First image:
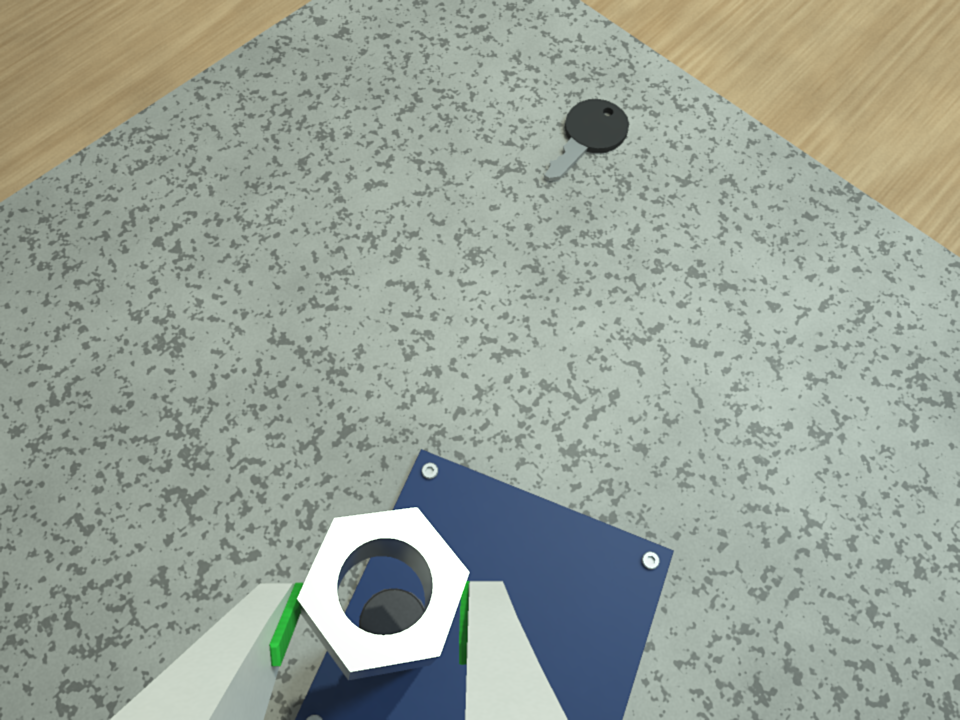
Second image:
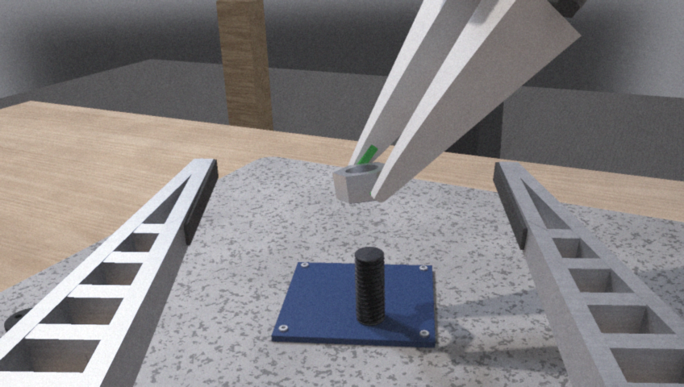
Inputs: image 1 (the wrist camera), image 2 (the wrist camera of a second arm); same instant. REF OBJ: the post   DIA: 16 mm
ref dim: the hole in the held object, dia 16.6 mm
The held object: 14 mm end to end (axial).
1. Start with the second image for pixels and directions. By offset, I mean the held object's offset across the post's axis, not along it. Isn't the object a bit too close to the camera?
No
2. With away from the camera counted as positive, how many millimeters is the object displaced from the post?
0.8 mm
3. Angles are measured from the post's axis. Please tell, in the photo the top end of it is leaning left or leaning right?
left
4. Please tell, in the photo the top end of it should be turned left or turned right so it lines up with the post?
right
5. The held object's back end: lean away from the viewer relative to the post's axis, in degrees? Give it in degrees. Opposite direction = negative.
8.4
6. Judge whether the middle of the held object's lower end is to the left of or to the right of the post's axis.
Left
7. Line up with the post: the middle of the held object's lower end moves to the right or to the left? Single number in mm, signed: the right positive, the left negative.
1.2
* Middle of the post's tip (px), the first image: [392, 623]
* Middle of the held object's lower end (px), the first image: [380, 600]
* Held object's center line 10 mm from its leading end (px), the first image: [384, 589]
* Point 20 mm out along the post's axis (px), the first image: [381, 613]
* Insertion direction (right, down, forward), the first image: [0.00, 0.42, 0.91]
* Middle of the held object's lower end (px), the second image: [365, 195]
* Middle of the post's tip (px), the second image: [369, 253]
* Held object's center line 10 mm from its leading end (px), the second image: [363, 176]
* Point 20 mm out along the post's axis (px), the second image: [368, 217]
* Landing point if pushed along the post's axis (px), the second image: [366, 252]
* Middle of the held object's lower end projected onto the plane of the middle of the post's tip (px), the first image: [397, 619]
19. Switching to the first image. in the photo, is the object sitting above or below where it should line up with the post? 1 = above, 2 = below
1
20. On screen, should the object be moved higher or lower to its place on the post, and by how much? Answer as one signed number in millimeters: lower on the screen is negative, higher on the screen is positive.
-0.9 mm
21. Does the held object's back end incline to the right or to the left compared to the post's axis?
Right
